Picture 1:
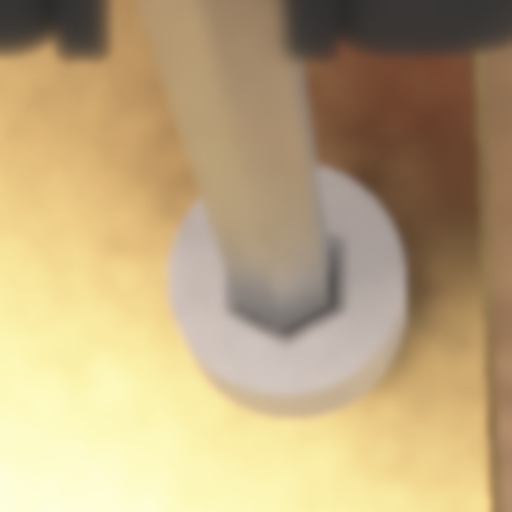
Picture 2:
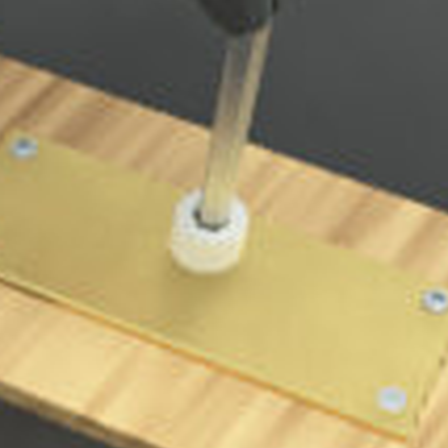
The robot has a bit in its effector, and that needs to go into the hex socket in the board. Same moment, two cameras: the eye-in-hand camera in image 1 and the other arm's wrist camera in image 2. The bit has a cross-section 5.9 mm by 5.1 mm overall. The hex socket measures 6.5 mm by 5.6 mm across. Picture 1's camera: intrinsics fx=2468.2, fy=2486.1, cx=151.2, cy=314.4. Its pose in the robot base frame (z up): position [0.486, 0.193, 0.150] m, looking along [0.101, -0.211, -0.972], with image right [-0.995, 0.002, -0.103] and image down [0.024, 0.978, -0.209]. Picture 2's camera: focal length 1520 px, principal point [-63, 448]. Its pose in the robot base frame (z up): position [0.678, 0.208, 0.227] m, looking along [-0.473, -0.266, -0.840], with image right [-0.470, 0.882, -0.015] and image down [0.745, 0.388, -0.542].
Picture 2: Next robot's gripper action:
It's lined up and straight, so slide it straight in.
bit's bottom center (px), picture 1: [283, 279]
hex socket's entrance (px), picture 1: [285, 276]
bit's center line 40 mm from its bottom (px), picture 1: [230, 52]
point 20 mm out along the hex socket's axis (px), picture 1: [264, 181]
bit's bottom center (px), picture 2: [212, 216]
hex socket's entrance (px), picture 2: [211, 216]
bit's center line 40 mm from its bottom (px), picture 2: [246, 50]
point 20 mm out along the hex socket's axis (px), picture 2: [227, 138]
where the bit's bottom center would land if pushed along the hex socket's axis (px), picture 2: [212, 217]
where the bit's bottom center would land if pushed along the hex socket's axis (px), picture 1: [283, 280]
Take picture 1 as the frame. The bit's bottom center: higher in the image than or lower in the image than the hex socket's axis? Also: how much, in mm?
lower, 0.2 mm
